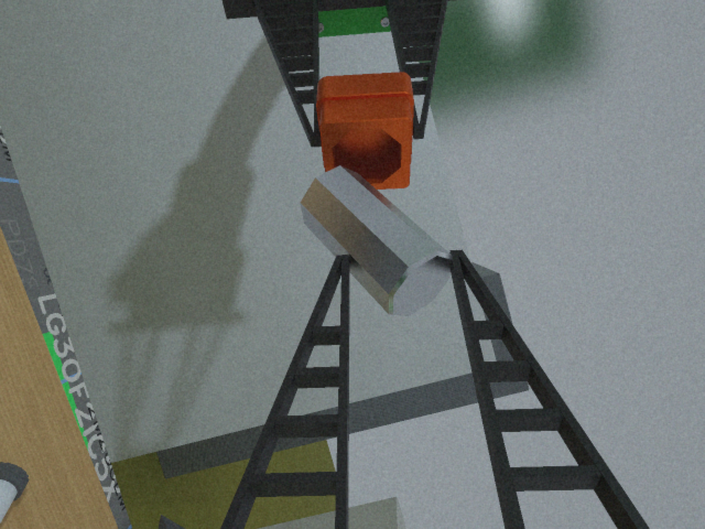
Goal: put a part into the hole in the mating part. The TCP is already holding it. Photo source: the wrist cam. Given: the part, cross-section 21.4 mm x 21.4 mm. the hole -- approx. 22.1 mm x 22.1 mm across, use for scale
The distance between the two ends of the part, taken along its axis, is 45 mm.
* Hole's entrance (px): (367, 157)
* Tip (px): (329, 196)
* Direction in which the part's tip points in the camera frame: [-0.57, -0.61, 0.55]
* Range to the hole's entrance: 17.1 cm
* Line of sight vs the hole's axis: 38°
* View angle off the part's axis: 49°
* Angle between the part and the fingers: 35°
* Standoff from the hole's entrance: 13.9 mm
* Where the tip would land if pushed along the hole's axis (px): (330, 168)
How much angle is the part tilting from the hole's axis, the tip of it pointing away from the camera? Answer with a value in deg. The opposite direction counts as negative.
+3
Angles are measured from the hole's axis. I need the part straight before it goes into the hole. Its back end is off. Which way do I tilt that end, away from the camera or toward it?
Away from the camera.
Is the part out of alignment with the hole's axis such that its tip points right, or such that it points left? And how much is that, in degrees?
34° left
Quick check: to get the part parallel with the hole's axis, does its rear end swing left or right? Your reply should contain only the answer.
Left
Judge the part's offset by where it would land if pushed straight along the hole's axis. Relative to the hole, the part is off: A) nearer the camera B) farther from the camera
B
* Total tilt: 34°
